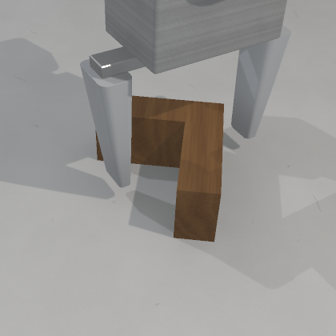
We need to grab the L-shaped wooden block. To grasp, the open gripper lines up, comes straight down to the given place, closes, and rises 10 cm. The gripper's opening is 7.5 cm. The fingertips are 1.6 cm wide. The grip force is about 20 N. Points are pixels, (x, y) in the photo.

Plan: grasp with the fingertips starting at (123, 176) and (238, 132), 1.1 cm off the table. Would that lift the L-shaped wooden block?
Yes
